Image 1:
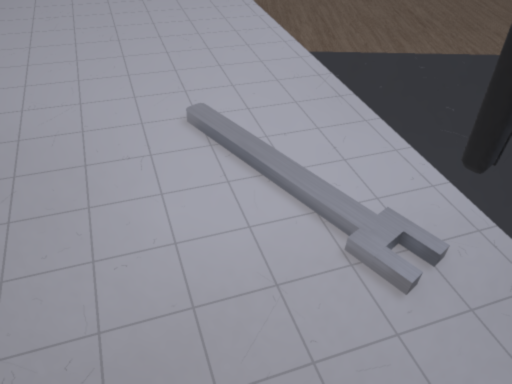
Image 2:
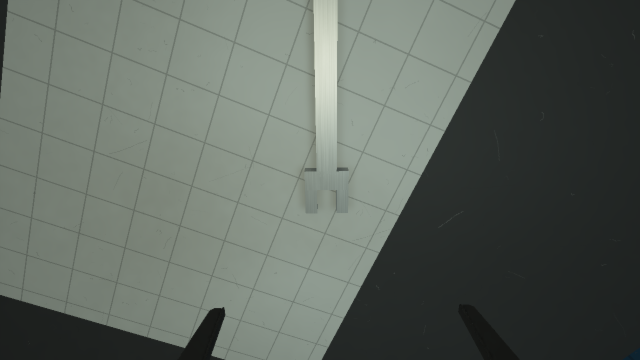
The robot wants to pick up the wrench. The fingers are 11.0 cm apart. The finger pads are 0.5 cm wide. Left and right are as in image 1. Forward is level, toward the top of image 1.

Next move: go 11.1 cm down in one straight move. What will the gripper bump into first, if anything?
The table
